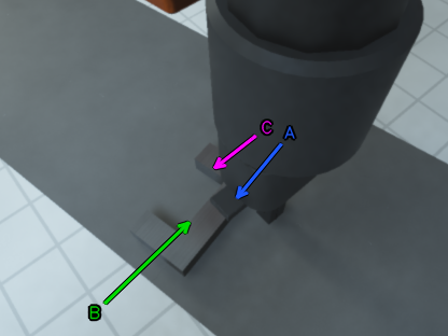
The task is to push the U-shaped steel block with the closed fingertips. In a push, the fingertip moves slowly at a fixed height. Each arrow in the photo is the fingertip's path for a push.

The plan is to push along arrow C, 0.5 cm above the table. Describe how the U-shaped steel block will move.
It slides, and turns counterclockwise by about 5° (seen from above).
